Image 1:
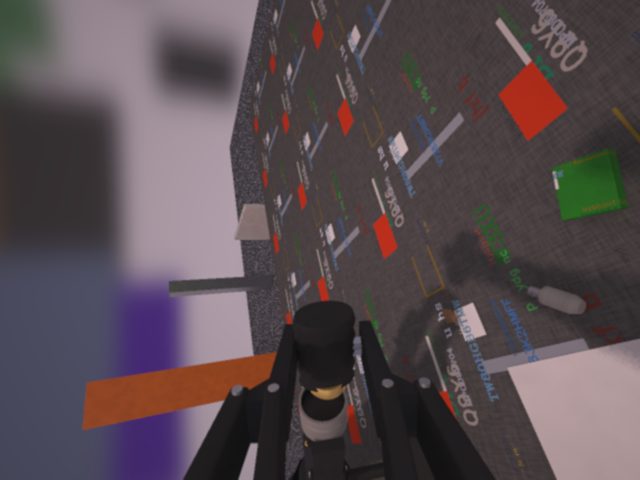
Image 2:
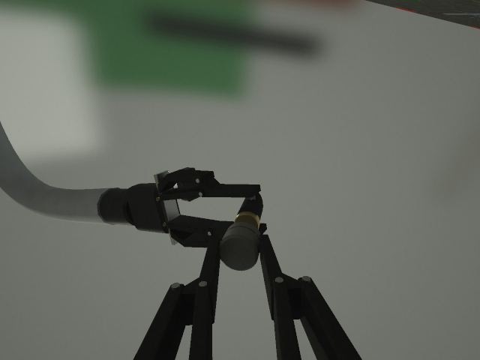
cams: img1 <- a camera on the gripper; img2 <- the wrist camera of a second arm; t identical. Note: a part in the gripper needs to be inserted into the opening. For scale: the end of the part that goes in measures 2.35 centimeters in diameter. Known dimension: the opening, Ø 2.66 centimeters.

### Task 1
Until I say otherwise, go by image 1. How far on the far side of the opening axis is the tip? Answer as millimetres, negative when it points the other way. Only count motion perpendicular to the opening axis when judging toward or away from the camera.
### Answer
-1
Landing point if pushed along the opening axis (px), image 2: x=242, y=235
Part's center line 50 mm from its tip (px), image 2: x=253, y=206
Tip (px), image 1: x=327, y=382
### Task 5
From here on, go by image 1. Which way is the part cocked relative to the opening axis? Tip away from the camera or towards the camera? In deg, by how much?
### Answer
Away, 1°
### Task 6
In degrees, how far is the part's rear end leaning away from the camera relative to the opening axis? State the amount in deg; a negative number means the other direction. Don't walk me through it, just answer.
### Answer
-1
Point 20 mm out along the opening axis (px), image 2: x=247, y=228
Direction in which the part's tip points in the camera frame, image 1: [0.04, 0.85, 0.53]
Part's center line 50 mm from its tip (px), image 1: x=324, y=325
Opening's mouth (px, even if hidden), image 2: x=243, y=238
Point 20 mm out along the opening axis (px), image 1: x=321, y=379
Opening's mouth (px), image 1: x=322, y=399
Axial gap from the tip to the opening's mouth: 18 mm
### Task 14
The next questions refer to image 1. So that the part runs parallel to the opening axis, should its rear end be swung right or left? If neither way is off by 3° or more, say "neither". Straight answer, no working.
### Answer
neither
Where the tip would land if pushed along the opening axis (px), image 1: x=328, y=400
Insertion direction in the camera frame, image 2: [-0.21, 0.26, -0.94]
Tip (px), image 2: x=246, y=226
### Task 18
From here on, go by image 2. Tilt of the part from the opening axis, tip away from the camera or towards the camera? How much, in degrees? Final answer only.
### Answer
Towards, 1°
